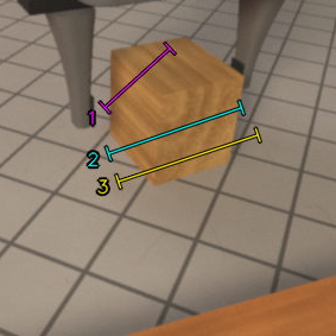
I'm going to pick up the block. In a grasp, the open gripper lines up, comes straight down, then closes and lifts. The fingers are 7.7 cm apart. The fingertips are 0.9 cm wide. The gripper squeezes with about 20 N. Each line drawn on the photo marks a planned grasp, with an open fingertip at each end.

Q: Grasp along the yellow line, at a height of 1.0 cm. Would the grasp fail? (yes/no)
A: no
